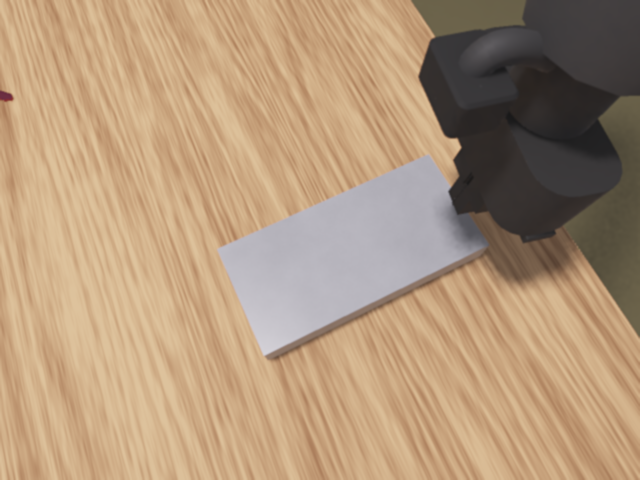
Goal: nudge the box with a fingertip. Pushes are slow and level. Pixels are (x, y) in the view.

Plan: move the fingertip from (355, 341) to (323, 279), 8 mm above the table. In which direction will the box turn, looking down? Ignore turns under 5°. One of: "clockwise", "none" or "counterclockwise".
clockwise
